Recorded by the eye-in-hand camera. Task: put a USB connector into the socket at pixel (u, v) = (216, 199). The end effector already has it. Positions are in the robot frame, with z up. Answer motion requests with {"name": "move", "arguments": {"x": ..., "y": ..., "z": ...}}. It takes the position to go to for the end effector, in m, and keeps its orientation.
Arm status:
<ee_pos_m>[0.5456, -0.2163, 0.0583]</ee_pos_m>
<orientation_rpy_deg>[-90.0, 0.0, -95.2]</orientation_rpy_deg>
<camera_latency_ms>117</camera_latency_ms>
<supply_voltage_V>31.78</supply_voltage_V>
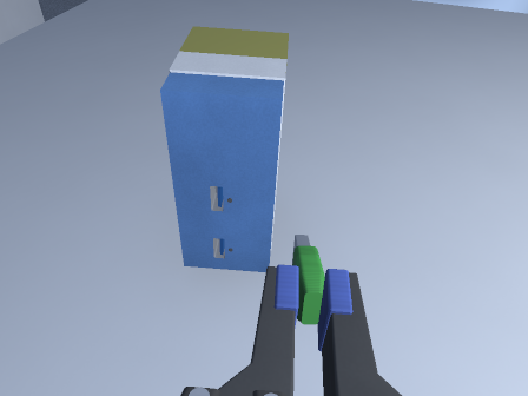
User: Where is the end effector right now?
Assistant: [0.5456, -0.2163, 0.0583]
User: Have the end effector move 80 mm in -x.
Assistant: {"name": "move", "arguments": {"x": 0.4656, "y": -0.2163, "z": 0.0583}}
